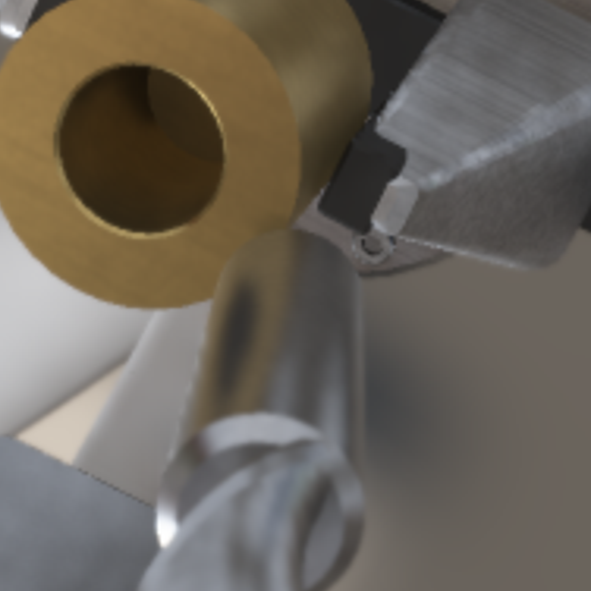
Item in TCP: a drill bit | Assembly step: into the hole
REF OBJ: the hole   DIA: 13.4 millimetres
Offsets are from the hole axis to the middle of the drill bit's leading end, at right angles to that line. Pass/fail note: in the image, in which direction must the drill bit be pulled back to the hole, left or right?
Left

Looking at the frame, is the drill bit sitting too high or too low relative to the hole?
Too low

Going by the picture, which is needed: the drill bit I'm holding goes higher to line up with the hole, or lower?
higher

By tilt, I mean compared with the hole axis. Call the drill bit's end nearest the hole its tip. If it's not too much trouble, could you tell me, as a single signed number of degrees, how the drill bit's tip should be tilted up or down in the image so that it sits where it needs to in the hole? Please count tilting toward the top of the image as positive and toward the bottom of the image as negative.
+2°

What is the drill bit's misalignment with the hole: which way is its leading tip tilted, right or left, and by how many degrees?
Left, 11 degrees

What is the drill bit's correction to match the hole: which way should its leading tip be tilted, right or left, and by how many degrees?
Right, 11 degrees
